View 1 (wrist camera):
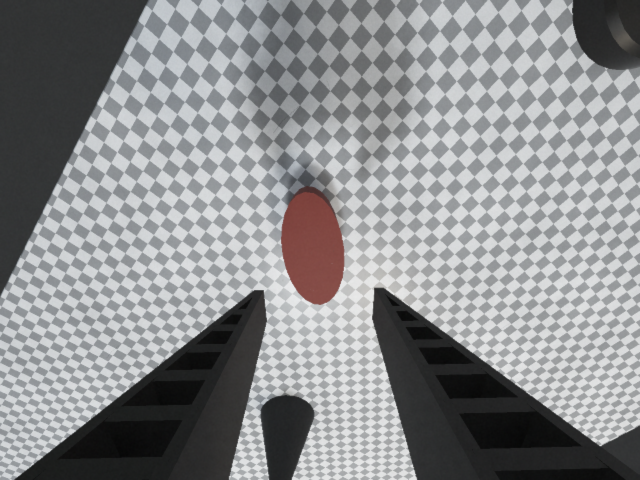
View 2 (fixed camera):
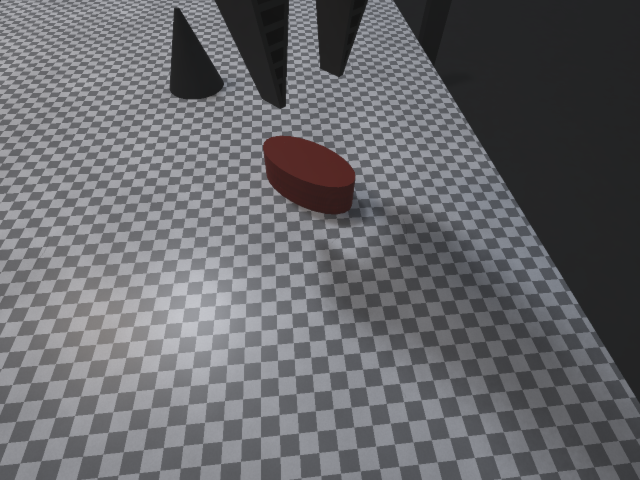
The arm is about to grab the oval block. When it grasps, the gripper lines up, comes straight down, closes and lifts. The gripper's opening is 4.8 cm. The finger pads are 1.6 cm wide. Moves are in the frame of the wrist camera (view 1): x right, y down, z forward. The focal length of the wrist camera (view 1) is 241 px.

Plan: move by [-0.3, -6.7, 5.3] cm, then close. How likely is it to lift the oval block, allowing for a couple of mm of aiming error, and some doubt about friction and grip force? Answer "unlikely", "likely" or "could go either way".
unlikely

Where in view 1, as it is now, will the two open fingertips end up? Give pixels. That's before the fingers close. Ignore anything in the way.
[279, 183] and [351, 181]
